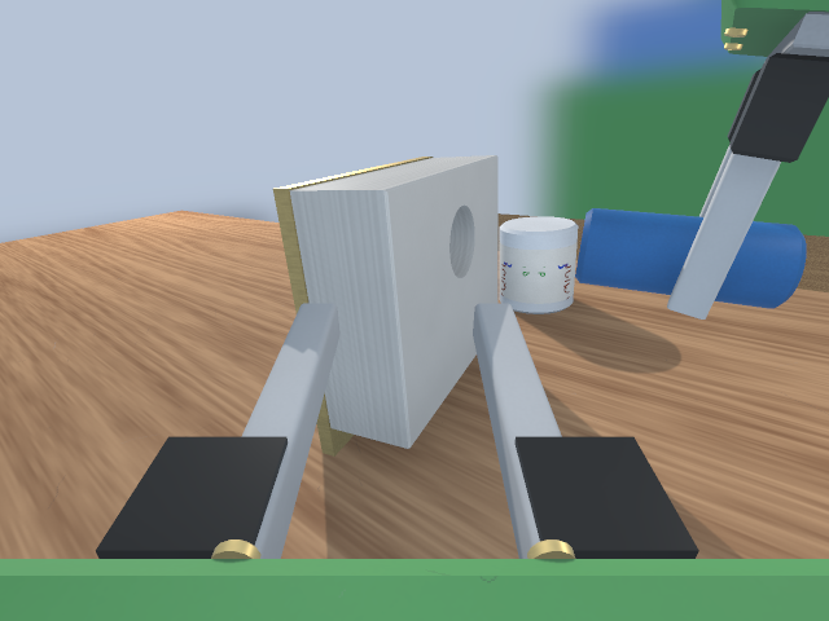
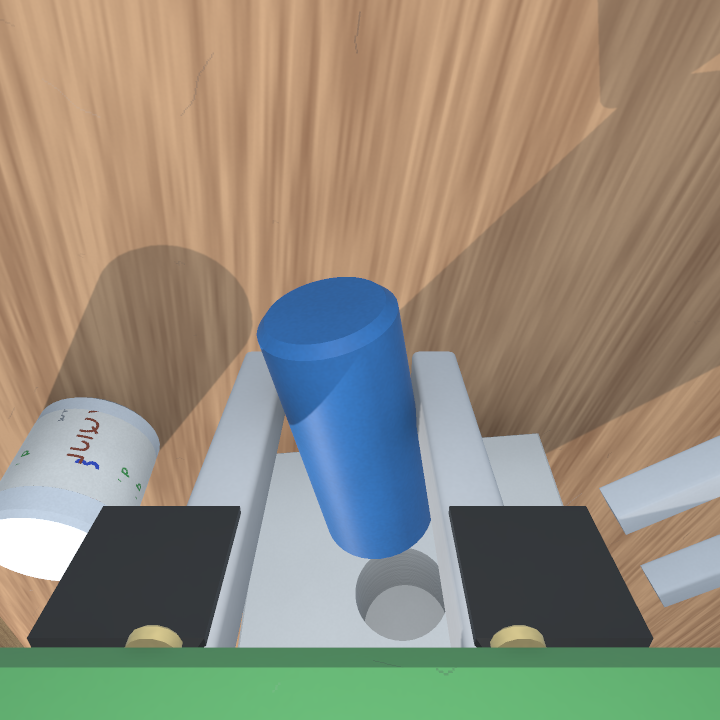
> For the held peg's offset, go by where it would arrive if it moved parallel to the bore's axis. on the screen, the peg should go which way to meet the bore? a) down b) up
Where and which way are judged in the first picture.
a
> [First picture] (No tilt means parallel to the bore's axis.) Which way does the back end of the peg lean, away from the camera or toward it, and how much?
Away from the camera, 5.9 degrees.
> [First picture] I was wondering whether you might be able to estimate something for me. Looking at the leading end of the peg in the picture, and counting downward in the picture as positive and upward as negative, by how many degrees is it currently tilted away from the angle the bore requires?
-4.0°
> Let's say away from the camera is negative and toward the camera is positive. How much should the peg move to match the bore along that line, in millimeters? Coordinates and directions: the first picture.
+2.9 mm
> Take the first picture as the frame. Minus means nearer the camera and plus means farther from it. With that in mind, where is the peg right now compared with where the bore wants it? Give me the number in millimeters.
+2.9 mm
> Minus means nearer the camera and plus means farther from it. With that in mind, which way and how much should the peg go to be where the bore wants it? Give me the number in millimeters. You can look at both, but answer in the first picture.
-2.9 mm
